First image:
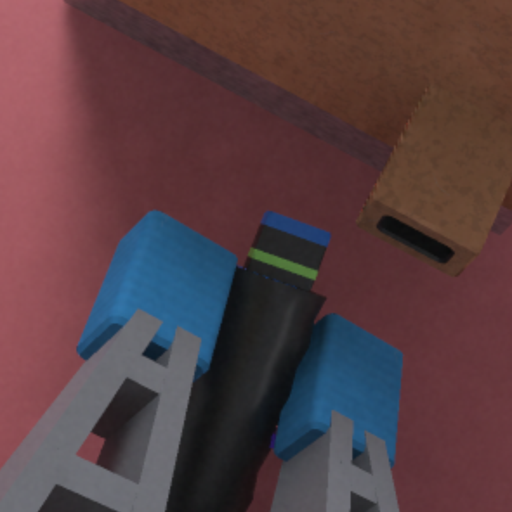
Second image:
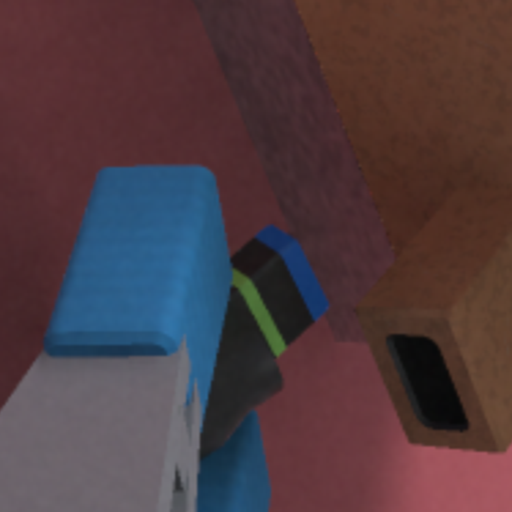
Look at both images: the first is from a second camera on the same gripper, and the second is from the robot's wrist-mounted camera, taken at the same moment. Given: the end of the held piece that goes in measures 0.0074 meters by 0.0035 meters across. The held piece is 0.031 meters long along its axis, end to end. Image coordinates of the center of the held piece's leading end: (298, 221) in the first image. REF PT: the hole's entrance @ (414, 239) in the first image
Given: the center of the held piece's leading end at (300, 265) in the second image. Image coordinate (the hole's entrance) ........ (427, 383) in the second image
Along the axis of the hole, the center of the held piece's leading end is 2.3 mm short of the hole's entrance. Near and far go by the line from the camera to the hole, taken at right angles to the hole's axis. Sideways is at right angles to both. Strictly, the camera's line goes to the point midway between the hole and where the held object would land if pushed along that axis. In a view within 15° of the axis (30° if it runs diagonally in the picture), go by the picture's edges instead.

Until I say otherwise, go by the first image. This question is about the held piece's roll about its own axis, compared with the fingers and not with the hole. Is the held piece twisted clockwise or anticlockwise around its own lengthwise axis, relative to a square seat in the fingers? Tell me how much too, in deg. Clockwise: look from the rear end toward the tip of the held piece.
Anticlockwise, 9°
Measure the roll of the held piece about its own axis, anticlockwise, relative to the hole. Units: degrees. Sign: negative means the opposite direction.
-11
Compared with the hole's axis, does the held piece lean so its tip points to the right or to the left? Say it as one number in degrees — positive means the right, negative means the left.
-7
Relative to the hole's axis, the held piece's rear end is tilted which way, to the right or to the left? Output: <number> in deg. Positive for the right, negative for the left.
7
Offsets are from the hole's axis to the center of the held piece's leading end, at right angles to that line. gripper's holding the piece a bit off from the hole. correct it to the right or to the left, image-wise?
to the right
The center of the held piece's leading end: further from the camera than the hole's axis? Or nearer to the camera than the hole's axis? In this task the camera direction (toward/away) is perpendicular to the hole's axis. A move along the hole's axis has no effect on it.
Further
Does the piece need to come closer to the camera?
Yes.
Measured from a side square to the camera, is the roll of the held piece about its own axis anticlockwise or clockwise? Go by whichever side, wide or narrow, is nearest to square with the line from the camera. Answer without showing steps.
Clockwise
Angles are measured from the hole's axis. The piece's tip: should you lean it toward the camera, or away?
away
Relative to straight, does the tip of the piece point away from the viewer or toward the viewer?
toward
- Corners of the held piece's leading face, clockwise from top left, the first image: (264, 209), (270, 210), (333, 233), (326, 232)
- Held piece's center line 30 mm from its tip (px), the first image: (193, 497)
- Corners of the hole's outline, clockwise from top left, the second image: (387, 337), (432, 340), (467, 428), (422, 424)
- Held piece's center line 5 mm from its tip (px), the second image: (248, 312)
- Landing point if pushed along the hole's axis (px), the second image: (318, 246)
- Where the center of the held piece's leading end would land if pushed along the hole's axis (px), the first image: (308, 204)
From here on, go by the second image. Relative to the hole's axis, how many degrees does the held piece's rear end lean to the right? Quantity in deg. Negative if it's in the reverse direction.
-7
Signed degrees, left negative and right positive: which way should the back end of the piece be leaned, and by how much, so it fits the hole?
+7°
